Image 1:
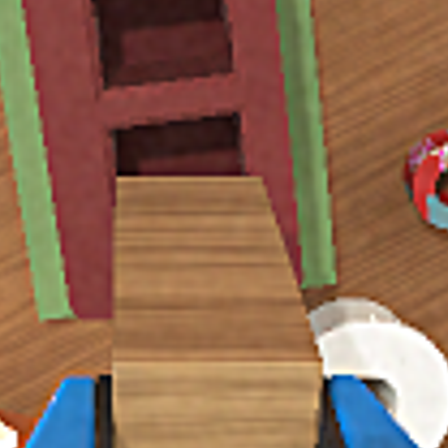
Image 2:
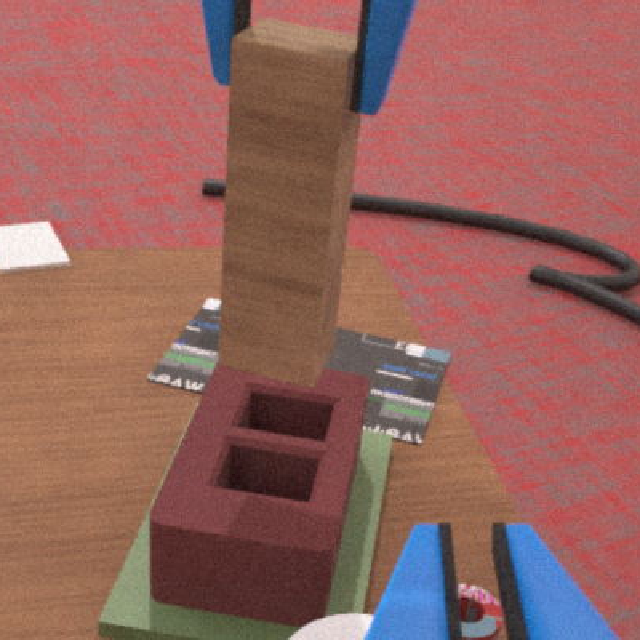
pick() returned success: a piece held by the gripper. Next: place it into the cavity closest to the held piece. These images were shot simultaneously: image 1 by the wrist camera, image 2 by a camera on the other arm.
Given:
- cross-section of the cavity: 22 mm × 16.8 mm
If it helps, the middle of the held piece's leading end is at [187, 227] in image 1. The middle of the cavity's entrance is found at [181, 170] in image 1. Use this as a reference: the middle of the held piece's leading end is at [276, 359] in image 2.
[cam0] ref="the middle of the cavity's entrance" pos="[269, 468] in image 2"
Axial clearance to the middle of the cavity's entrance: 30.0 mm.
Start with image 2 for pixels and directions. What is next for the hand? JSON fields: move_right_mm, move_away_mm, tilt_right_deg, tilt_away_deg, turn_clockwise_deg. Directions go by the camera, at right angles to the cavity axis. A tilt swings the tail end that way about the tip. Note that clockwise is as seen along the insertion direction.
{"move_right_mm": 0.3, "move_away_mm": -0.3, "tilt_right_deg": 0, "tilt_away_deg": -1, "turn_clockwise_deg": -7}
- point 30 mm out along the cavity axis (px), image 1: [189, 228]
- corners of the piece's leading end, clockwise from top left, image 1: [115, 175], [260, 175], [257, 278], [116, 278]
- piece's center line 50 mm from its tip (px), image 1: [206, 364]
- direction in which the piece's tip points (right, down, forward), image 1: [0.03, -0.33, 0.94]
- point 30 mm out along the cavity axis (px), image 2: [277, 360]
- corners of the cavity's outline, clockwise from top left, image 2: [231, 439], [320, 454], [309, 498], [214, 482]
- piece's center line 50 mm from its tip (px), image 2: [294, 135]
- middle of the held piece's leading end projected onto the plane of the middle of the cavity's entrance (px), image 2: [268, 467]
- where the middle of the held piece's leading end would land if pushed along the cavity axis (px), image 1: [179, 169]
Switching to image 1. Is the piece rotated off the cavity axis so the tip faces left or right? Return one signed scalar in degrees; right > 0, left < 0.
0.0
